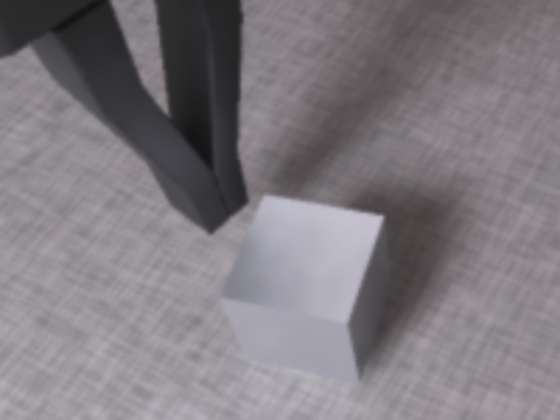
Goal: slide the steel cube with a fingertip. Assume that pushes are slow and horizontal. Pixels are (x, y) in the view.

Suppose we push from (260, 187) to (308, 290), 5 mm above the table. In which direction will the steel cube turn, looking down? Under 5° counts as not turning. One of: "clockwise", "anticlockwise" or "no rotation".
anticlockwise
